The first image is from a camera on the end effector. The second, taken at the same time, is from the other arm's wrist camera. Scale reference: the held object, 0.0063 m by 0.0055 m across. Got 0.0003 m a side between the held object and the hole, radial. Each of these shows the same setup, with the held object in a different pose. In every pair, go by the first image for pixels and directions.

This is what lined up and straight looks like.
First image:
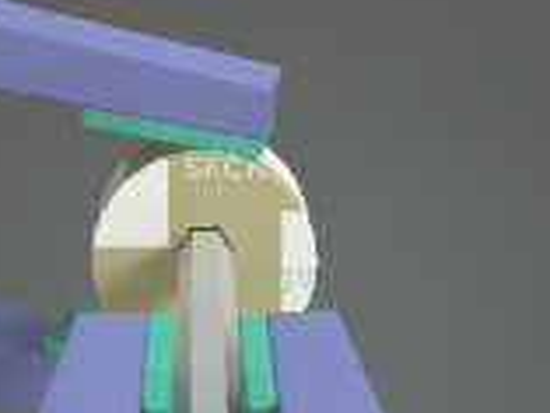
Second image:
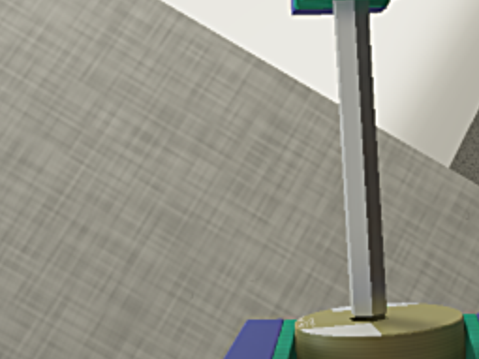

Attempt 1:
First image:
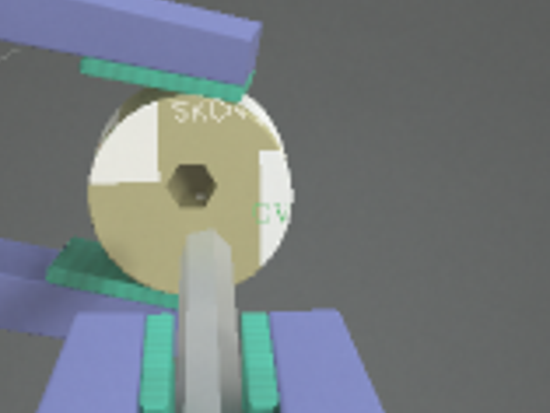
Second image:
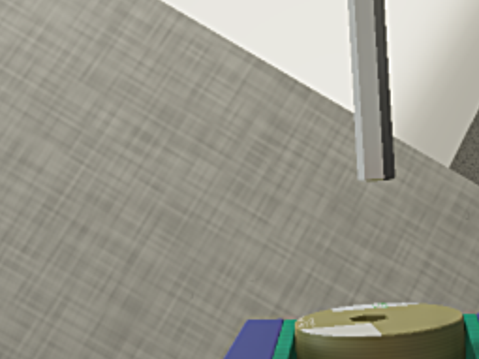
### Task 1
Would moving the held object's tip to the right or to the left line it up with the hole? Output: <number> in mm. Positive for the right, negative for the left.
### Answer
-2
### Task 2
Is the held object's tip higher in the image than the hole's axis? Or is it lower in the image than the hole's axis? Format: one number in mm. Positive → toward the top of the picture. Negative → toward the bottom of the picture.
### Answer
-3
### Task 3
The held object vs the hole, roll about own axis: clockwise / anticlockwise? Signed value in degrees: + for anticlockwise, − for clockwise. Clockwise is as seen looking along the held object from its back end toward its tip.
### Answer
11.5

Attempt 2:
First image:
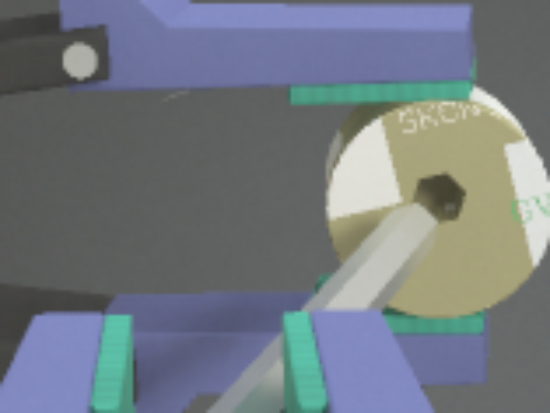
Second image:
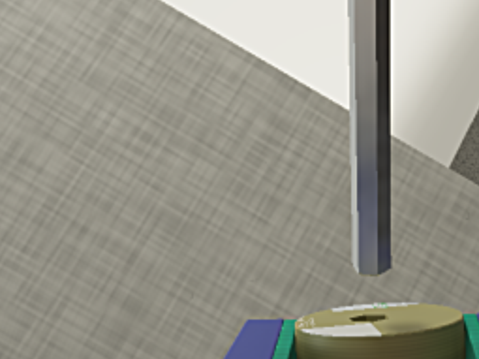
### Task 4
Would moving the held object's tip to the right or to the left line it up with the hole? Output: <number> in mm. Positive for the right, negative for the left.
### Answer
4
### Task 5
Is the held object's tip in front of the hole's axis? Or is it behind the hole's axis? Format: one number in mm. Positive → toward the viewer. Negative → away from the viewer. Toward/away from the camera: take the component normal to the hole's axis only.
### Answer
0
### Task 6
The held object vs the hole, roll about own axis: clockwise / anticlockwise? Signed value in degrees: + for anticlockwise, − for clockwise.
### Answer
6.7

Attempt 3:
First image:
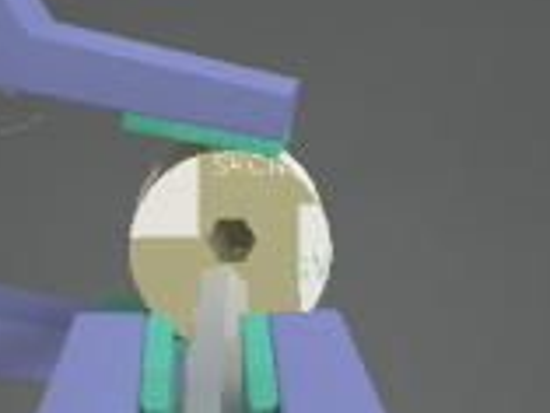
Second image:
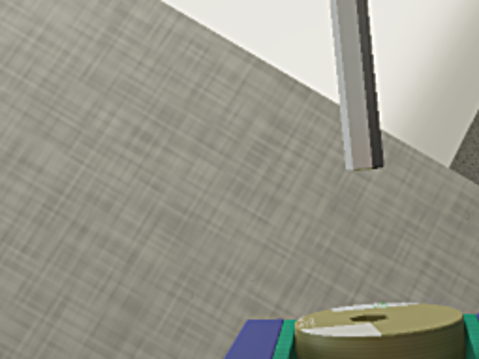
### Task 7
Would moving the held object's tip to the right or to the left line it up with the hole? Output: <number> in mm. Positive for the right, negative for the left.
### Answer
2
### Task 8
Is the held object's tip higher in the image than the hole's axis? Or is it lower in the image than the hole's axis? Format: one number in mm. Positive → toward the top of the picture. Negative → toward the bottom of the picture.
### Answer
-1
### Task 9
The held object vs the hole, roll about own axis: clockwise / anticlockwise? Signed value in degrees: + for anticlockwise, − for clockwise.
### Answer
12.0
